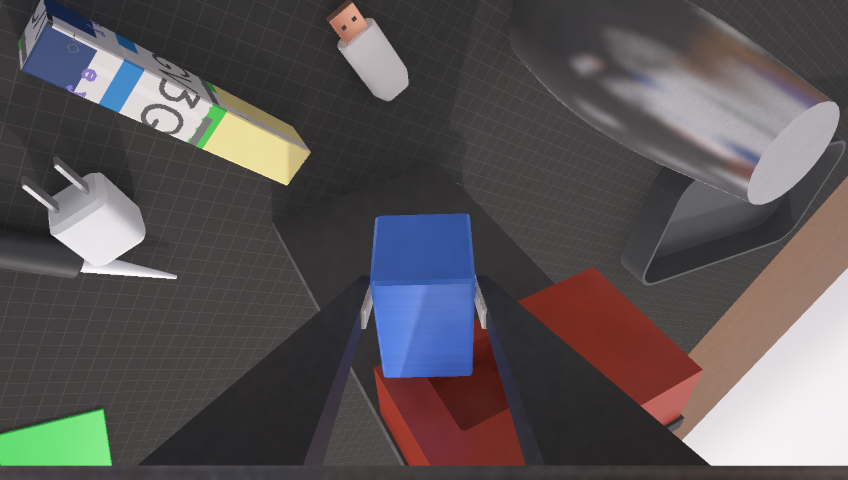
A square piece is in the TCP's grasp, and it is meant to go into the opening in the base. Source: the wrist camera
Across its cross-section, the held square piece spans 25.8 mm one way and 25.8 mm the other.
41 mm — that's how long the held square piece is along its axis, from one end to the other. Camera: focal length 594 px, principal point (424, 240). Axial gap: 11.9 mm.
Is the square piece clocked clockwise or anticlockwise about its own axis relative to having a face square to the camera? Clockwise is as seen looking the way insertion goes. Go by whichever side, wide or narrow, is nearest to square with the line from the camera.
clockwise
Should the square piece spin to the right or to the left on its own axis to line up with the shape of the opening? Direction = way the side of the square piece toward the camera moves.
right
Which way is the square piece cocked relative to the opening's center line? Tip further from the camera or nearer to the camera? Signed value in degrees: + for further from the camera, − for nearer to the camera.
0.3
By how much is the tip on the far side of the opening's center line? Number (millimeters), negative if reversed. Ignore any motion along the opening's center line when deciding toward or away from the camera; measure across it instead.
5.2
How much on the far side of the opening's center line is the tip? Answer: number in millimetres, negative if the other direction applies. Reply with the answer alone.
5.2
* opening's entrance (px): (476, 379)
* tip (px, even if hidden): (427, 342)
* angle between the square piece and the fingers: 57.7 deg
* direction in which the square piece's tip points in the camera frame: [0.04, 0.72, 0.69]
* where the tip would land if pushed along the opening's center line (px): (428, 365)
